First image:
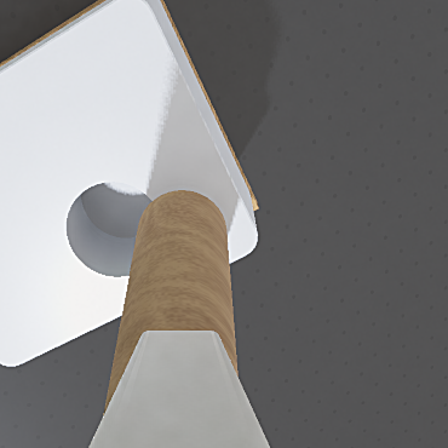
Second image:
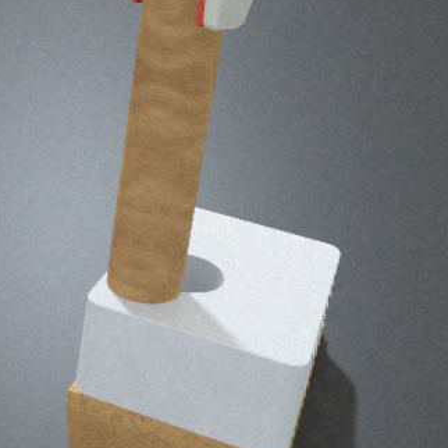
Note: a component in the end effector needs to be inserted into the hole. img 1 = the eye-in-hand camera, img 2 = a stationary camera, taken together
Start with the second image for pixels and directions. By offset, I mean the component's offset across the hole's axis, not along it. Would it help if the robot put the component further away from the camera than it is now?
Yes

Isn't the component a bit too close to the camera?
Yes

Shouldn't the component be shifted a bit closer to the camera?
No

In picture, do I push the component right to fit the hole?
Yes

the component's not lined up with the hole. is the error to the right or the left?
to the left

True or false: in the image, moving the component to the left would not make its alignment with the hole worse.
False
